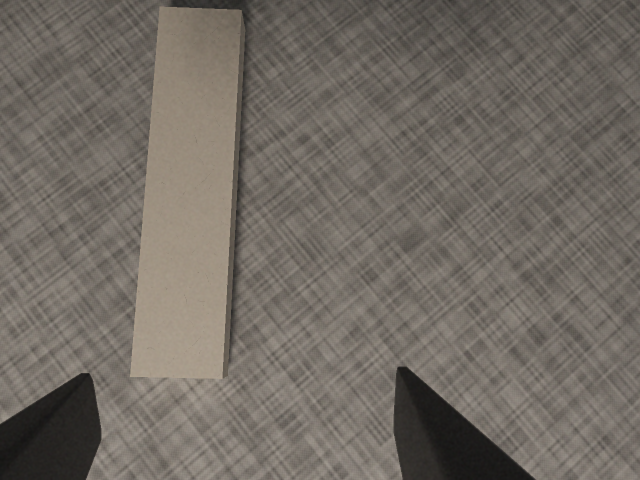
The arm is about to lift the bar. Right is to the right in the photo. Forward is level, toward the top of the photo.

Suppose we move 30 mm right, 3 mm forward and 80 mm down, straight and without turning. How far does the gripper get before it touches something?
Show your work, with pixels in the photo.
Path of the gripper's tip: (247, 401) to (358, 363)
Height above the table: 98 mm to 18 mm
Nothing is in the way.
Answer: All the way

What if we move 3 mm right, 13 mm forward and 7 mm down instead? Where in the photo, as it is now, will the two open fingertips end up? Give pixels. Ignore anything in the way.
(126, 336) and (399, 331)
